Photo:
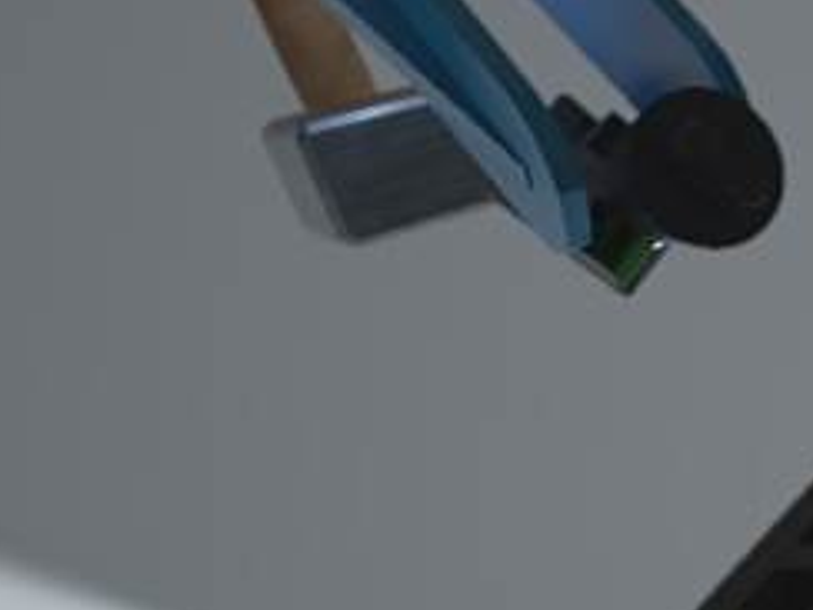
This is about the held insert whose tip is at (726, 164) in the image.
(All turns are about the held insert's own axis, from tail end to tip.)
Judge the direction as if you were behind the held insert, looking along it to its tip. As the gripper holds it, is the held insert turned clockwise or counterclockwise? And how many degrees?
clockwise, 32°
